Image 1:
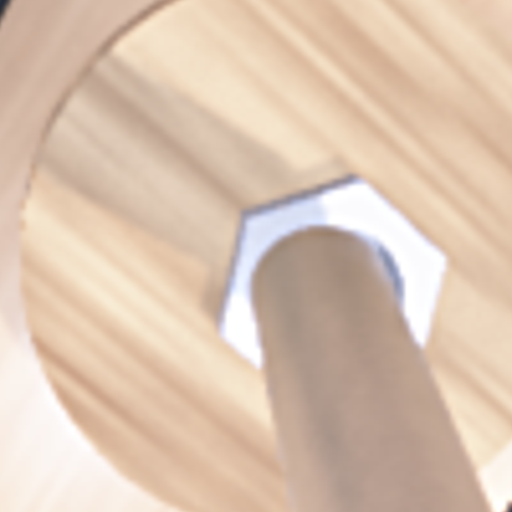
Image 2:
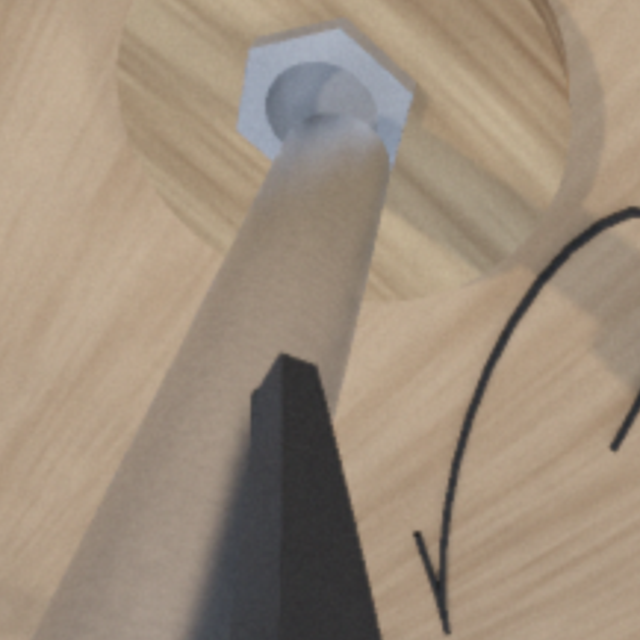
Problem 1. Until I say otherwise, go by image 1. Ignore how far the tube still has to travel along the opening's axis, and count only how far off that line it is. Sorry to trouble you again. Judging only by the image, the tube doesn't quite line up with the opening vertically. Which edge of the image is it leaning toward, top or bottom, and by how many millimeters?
Top, 4.3 mm
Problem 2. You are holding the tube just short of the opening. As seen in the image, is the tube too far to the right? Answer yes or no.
No
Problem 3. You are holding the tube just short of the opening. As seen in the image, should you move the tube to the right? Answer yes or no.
Yes
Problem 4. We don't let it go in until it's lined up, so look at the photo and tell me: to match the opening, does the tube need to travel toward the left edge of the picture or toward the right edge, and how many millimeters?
Toward the right edge, 5.1 mm
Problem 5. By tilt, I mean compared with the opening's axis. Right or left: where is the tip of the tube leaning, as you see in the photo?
right
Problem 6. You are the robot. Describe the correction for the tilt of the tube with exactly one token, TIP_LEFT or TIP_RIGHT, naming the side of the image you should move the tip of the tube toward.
TIP_LEFT
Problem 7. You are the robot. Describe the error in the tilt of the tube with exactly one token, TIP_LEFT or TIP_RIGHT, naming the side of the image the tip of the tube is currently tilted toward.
TIP_RIGHT
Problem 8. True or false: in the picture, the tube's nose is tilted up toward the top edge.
True
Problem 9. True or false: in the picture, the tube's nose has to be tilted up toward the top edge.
False
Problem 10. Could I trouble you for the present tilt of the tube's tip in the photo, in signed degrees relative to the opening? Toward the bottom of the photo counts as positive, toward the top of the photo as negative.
-8°
